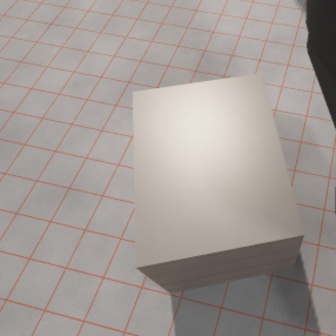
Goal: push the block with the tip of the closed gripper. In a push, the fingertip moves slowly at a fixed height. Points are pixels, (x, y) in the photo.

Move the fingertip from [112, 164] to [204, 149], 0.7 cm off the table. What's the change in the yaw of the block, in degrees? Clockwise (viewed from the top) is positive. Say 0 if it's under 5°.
20
